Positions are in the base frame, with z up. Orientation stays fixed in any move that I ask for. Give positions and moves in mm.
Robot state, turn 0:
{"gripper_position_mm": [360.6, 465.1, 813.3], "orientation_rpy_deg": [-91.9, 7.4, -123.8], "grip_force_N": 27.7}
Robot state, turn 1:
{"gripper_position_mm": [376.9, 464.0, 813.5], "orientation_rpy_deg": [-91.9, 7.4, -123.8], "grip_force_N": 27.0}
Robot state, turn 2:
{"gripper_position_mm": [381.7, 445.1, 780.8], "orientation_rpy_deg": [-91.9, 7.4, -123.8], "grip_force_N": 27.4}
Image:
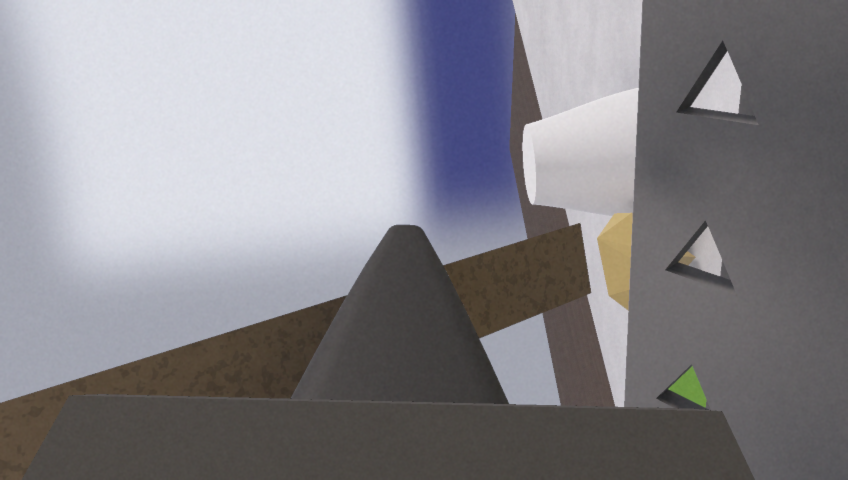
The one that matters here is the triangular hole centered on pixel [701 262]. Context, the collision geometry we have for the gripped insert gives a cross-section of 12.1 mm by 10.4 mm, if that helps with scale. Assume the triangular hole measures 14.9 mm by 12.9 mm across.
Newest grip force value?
27.4 N
